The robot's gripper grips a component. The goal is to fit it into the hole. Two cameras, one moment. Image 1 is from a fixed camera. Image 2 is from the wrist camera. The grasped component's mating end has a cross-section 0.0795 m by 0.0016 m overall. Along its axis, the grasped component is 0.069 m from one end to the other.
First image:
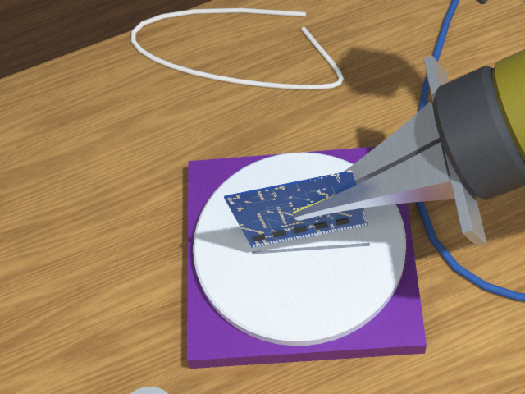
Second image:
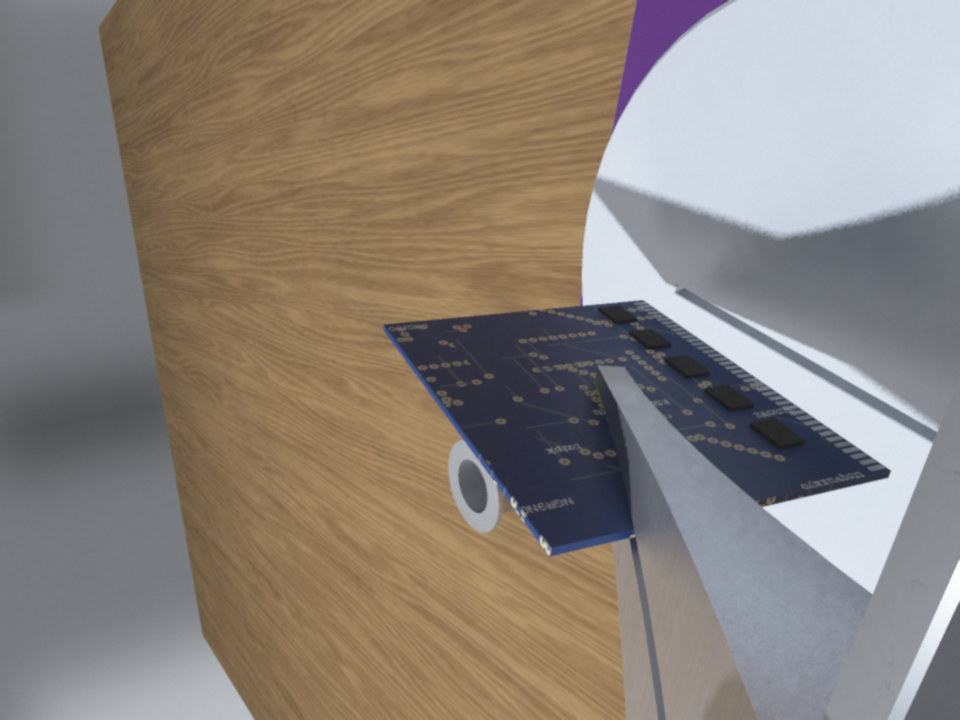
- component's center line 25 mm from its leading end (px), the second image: (648, 387)
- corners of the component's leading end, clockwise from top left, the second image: (647, 302), (884, 464), (881, 472), (646, 308)
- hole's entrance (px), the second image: (797, 358)
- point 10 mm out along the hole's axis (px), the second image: (768, 366)
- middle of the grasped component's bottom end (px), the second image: (744, 373)
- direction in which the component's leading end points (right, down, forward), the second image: [0.91, -0.11, 0.40]
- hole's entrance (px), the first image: (310, 248)

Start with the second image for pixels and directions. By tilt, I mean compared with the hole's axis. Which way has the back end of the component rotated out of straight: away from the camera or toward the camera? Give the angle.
Away from the camera, 7°
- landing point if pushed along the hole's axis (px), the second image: (797, 358)
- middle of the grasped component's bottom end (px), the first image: (309, 235)

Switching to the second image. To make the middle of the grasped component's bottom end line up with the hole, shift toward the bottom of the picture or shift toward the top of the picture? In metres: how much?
0.0000 m

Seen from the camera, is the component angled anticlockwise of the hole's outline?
Yes

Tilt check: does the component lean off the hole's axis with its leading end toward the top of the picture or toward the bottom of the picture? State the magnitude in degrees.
5° down
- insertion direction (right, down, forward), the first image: [0.08, 0.51, 0.86]
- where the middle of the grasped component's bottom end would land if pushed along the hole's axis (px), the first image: (310, 248)
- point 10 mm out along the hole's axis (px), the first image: (309, 241)
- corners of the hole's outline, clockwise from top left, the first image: (253, 250), (367, 242), (368, 245), (253, 253)
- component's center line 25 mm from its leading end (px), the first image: (301, 218)
